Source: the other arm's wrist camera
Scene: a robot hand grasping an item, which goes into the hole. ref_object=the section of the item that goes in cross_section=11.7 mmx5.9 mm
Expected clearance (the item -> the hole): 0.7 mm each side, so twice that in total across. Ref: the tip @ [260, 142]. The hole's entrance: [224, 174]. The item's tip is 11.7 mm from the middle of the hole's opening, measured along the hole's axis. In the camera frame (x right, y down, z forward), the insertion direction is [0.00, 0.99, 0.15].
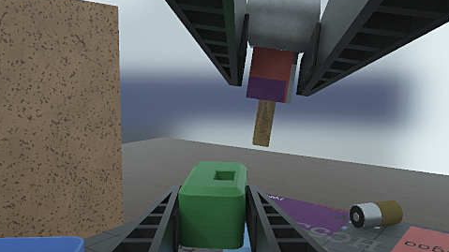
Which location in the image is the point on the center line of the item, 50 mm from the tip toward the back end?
[282, 4]

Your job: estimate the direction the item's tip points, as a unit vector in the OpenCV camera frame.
[-0.14, 0.98, 0.16]

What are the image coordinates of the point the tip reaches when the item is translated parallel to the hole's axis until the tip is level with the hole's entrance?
[259, 173]

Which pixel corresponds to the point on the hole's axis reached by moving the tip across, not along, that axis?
[224, 144]

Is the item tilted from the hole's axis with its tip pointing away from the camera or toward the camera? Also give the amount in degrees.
away, 0.4°

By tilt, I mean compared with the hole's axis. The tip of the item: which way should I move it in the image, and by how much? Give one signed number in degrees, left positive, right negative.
-7.7°

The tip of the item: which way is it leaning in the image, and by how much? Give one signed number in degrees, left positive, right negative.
7.7°

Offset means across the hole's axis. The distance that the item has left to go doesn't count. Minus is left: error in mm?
13.0 mm

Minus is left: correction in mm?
-13.0 mm

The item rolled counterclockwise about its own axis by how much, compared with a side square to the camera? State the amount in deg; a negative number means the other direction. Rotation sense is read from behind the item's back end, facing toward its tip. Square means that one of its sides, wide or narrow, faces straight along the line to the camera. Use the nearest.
1.9
